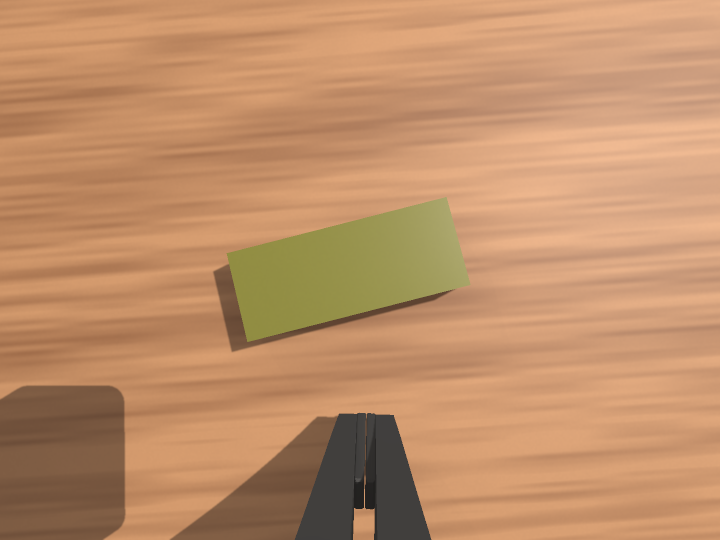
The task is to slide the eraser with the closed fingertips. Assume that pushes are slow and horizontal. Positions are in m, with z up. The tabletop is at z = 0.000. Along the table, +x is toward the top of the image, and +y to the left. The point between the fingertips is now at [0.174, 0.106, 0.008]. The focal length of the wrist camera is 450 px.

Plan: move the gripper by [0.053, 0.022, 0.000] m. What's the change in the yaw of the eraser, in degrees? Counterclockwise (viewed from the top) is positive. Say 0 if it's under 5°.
-54

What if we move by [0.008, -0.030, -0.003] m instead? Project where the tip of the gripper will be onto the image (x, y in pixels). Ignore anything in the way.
[486, 390]

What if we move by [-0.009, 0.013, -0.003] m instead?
[313, 457]

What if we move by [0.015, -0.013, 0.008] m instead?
[421, 368]
